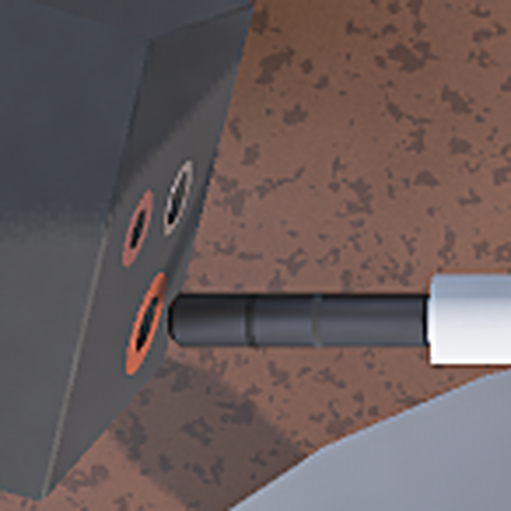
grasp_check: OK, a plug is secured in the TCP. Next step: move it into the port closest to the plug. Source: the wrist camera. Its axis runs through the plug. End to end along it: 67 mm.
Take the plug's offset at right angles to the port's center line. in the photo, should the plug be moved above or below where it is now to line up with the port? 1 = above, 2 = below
2
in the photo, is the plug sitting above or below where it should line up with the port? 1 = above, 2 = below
1
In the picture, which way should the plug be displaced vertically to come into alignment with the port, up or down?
Down
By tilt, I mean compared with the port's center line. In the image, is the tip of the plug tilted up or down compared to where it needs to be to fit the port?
down
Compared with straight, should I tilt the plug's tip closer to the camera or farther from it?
Closer to the camera.
